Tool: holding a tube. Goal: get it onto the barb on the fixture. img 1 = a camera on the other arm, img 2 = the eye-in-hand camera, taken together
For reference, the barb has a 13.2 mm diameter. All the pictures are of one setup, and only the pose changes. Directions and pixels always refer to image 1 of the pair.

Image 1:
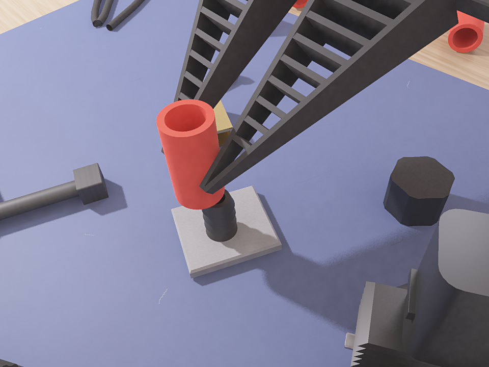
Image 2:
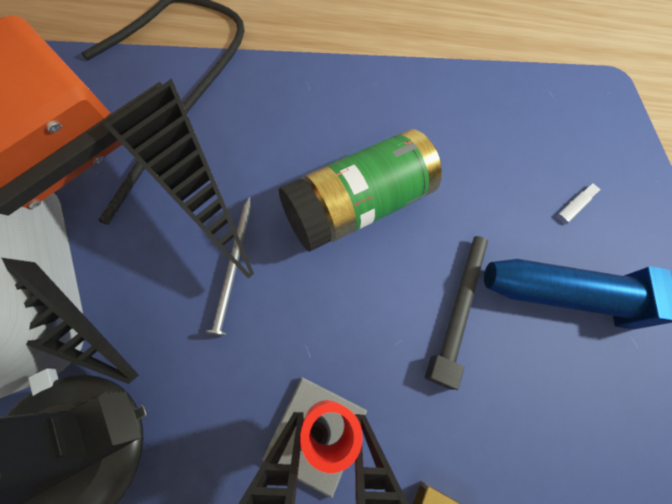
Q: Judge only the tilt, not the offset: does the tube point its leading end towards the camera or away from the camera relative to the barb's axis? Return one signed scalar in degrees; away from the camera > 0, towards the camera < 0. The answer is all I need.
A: 0

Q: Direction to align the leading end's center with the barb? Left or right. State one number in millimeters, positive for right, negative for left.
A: 5.7

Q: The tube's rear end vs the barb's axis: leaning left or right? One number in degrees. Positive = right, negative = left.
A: 0

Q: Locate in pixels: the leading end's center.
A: (200, 190)

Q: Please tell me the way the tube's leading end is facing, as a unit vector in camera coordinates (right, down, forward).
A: [0.06, 0.67, 0.74]

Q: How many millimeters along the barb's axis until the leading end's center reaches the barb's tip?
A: 3.6 mm

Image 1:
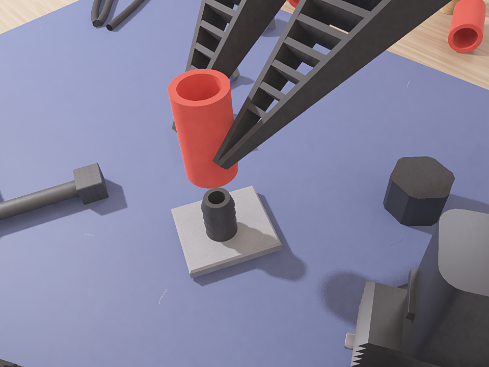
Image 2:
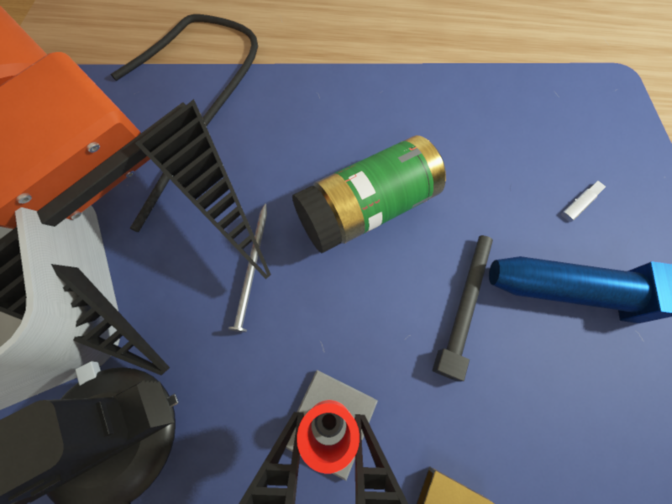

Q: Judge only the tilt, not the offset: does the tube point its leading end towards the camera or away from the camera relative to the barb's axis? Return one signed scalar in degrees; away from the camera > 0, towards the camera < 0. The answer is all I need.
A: 0

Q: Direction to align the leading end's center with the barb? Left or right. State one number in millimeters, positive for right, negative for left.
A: 0.0

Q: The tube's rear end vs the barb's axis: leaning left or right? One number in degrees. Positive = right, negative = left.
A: 0

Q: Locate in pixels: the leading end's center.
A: (212, 169)

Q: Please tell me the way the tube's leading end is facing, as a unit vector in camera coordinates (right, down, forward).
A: [0.06, 0.67, 0.74]

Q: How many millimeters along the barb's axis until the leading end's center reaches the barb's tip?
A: 15.3 mm

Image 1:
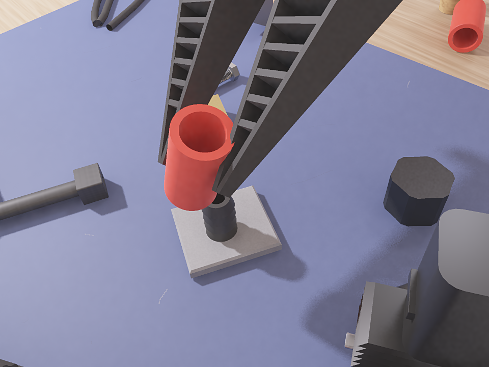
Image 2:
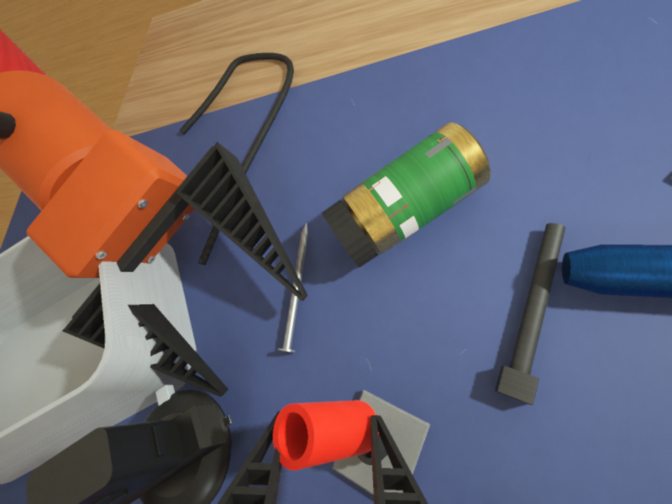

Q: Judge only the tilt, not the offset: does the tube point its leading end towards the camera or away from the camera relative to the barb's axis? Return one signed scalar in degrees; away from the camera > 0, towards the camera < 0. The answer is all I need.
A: 18

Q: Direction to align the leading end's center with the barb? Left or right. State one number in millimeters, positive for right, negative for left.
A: 8.4

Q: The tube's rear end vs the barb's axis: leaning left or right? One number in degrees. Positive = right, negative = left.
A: 11

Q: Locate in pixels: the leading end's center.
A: (191, 186)

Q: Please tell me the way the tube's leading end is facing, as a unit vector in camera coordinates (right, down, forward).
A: [-0.20, 0.44, 0.87]

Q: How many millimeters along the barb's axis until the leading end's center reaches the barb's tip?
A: 13.8 mm

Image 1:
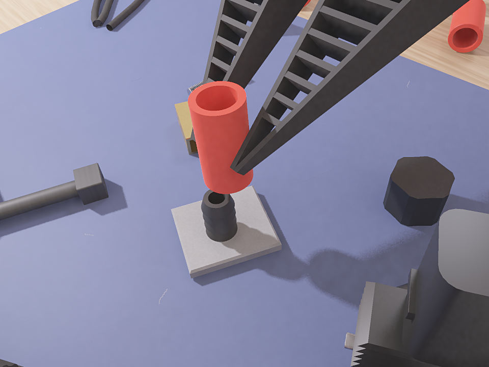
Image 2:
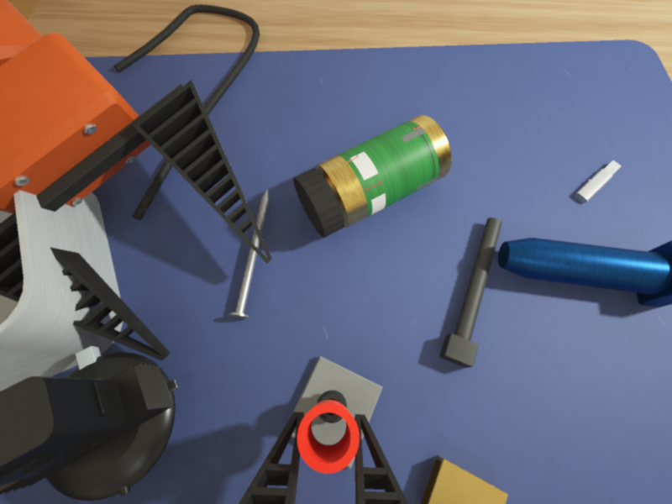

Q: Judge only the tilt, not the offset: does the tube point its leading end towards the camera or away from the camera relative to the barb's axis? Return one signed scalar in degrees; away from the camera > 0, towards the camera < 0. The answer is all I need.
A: -2

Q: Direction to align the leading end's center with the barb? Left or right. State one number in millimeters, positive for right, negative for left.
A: -5.6

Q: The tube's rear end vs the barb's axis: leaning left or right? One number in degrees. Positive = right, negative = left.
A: -1

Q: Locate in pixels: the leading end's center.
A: (228, 176)

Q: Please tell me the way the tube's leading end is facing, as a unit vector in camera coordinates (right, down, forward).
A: [0.08, 0.69, 0.72]

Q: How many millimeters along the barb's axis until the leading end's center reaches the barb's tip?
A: 7.4 mm

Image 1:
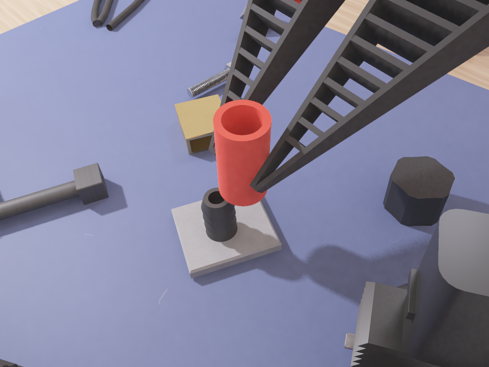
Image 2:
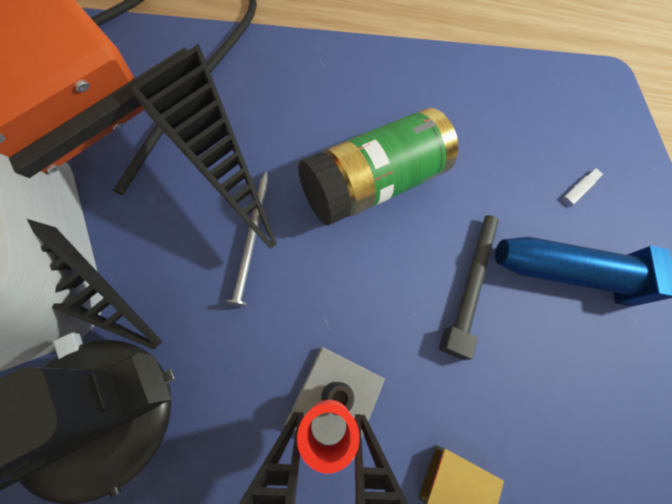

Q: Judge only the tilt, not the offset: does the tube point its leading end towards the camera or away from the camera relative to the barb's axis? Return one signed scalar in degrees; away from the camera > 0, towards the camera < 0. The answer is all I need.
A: 5

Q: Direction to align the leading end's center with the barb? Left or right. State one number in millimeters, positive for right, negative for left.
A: -10.5

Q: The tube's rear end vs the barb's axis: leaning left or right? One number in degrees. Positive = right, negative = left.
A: 2

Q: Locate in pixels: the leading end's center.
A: (243, 186)

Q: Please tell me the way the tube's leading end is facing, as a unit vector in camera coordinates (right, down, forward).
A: [0.01, 0.61, 0.79]

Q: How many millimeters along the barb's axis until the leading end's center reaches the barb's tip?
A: 2.2 mm
